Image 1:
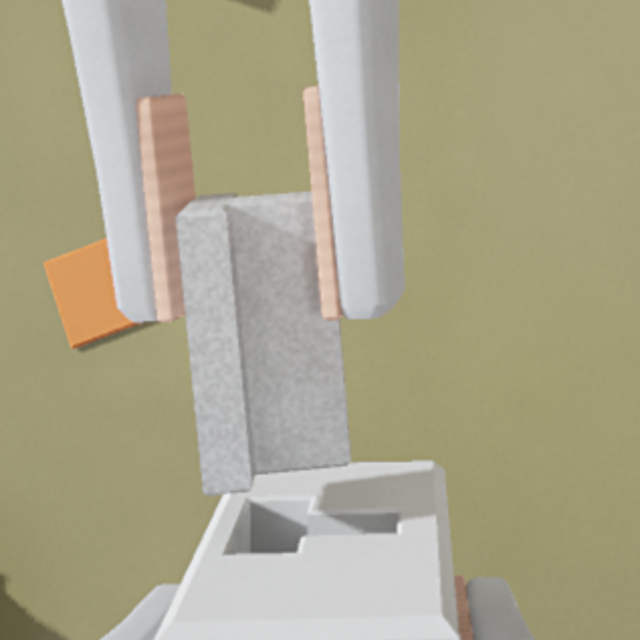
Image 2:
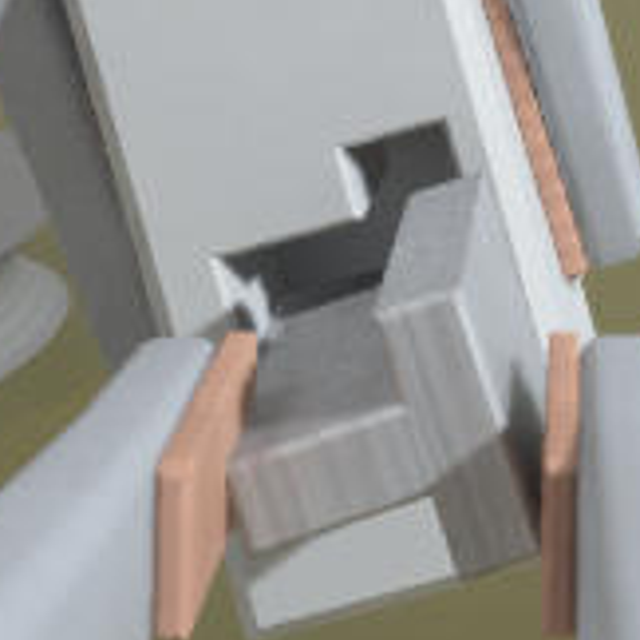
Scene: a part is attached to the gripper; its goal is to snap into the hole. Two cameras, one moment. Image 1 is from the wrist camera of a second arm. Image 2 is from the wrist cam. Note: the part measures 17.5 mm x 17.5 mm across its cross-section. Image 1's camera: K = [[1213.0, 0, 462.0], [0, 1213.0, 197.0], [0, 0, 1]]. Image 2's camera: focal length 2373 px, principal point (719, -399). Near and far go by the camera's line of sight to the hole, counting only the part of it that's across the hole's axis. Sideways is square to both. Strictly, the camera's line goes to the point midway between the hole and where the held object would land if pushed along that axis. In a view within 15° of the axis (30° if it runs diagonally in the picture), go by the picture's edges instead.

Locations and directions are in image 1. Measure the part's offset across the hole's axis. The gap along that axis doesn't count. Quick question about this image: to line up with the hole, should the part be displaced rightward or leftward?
It should be displaced rightward.
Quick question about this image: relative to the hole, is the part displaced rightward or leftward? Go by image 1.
It's displaced leftward.
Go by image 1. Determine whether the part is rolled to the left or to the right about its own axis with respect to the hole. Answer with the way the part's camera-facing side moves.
right
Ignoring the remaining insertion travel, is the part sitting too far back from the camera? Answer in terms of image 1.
Yes.
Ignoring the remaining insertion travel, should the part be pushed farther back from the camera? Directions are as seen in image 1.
No.
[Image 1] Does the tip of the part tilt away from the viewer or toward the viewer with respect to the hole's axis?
away
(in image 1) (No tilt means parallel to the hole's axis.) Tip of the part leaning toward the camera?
No
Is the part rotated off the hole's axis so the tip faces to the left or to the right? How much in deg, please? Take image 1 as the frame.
4 deg right
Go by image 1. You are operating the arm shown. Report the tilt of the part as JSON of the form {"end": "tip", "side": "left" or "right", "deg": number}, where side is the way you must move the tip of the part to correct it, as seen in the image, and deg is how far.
{"end": "tip", "side": "left", "deg": 4}
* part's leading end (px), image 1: (281, 466)
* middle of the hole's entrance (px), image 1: (318, 522)
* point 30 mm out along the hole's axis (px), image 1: (314, 286)
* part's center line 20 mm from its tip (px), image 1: (267, 312)
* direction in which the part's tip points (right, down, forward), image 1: [0.07, 0.99, 0.13]
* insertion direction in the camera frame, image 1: [0.01, 1.00, 0.08]
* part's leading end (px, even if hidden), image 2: (408, 316)
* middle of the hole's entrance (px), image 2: (354, 278)
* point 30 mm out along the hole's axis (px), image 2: (288, 421)
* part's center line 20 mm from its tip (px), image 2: (387, 396)
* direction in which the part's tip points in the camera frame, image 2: [-0.06, 0.03, 1.00]
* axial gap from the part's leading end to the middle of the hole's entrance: 7 mm
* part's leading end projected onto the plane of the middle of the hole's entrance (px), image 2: (419, 288)
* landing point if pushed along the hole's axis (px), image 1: (282, 517)
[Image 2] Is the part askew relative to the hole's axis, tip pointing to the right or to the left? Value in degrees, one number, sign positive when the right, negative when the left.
-1
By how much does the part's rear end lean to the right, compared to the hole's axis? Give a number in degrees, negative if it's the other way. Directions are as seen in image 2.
1
